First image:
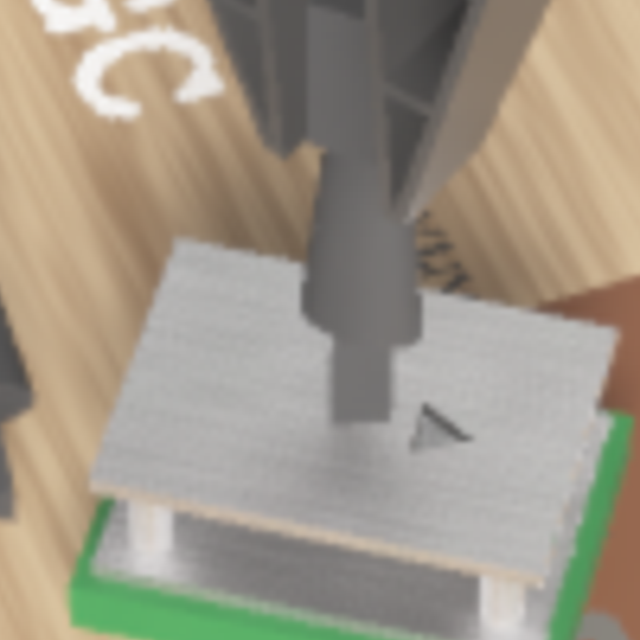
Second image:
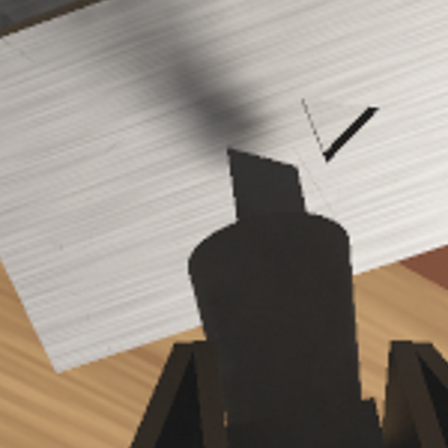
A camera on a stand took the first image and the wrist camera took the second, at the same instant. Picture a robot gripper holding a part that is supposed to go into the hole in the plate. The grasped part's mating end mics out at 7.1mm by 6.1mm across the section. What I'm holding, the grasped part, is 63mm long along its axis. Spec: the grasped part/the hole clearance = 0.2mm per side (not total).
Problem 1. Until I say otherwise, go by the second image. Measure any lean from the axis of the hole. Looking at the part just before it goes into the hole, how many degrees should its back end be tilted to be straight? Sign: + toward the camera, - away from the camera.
-2°

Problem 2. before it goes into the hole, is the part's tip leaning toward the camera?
no

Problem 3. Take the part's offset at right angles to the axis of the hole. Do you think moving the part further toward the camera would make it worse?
No

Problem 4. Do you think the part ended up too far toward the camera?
No

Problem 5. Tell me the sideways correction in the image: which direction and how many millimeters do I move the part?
Right, 8 mm

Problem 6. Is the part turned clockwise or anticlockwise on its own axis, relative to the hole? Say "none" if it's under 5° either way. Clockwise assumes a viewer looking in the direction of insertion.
Clockwise
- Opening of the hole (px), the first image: (435, 431)
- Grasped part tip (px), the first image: (357, 410)
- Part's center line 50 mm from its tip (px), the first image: (369, 95)
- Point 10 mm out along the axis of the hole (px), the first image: (437, 374)
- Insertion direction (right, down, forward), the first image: [-0.04, 0.57, 0.82]
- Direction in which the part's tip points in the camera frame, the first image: [-0.06, 0.60, 0.80]
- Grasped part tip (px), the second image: (255, 173)
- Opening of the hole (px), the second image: (335, 123)
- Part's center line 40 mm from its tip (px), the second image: (295, 419)
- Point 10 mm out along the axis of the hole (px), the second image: (349, 174)
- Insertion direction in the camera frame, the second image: [0.00, -0.43, 0.90]
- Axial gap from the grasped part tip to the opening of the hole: 2 mm
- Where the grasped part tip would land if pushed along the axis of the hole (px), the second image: (253, 162)
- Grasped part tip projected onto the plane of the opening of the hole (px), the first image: (357, 423)
